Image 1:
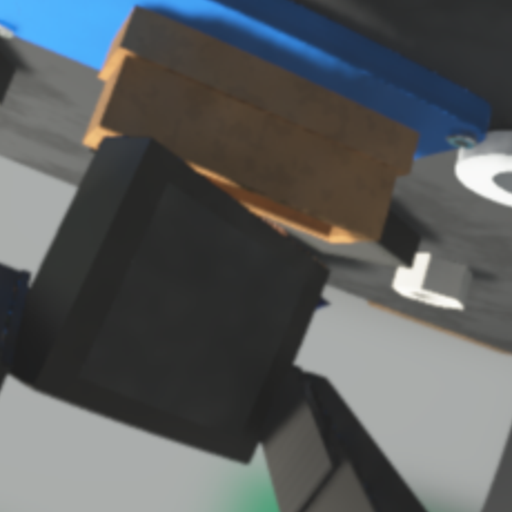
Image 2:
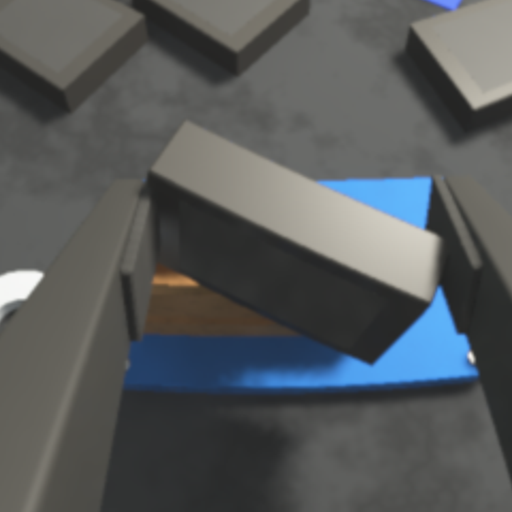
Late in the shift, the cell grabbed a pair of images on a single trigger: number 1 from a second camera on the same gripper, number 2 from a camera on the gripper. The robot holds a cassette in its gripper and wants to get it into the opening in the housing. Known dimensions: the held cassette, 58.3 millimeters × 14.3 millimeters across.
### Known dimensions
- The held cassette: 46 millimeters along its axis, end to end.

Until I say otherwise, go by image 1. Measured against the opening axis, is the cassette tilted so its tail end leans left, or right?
left

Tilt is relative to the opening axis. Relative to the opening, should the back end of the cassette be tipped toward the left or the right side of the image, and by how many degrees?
Toward the right side, 4 degrees

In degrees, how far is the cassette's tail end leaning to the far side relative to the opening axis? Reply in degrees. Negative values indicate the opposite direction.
-4

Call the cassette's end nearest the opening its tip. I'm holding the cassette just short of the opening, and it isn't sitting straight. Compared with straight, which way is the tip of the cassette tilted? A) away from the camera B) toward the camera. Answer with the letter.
A

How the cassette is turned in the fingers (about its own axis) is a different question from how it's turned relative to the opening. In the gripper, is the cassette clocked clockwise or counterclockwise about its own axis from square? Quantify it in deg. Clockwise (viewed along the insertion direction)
clockwise, 27°

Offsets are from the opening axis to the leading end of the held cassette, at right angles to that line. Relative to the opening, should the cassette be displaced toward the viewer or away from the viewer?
Away from the viewer

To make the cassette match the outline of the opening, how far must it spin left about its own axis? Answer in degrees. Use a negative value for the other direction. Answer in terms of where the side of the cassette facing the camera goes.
+27

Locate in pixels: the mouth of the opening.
(230, 192)

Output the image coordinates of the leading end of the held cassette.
(229, 208)

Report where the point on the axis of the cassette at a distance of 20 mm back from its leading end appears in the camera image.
(189, 300)

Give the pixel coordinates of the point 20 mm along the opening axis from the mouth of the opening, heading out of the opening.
(199, 280)

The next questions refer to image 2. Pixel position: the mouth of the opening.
(261, 258)

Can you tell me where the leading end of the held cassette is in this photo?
(273, 292)

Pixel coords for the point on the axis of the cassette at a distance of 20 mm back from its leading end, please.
(284, 262)

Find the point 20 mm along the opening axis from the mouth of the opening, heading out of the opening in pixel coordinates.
(262, 222)

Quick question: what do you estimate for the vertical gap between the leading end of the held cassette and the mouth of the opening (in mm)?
5.4 mm

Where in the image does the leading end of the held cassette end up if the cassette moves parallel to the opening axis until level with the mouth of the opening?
(273, 300)

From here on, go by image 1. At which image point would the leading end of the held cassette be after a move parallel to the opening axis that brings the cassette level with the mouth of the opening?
(237, 182)

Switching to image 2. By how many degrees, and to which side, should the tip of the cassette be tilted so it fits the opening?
5° to the right

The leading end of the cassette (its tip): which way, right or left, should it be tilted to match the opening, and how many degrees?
Right, 5°
